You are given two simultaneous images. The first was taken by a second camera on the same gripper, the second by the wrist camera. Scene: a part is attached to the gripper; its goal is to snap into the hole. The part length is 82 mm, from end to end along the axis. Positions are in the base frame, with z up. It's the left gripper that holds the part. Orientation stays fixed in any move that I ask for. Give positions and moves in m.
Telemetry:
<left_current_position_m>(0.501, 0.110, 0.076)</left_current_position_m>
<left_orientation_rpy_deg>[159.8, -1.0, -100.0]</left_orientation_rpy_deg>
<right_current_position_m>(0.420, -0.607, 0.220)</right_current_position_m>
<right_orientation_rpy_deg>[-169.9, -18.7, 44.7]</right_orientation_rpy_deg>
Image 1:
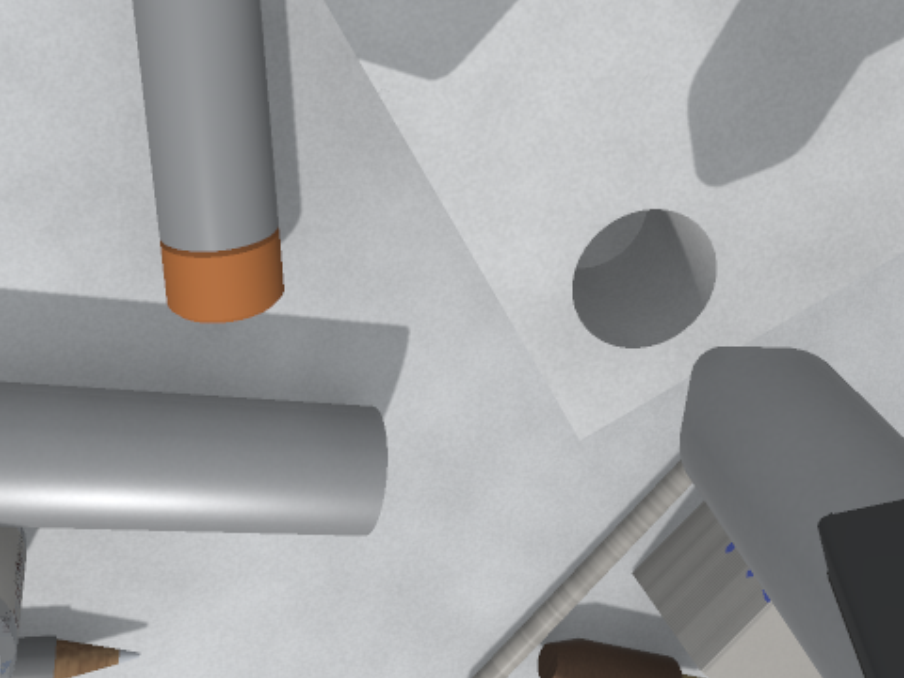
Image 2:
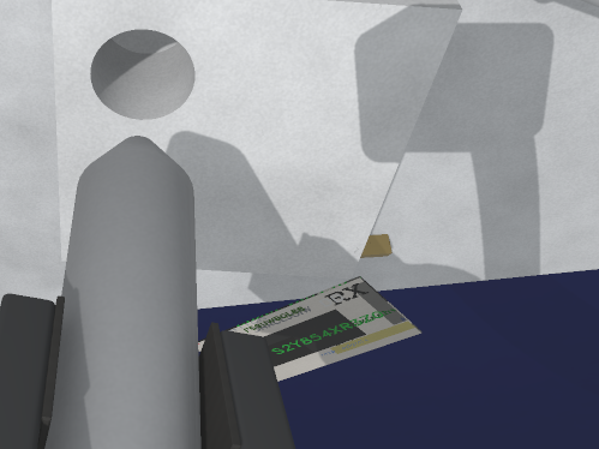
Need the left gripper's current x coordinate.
0.501
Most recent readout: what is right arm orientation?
[-169.9, -18.7, 44.7]
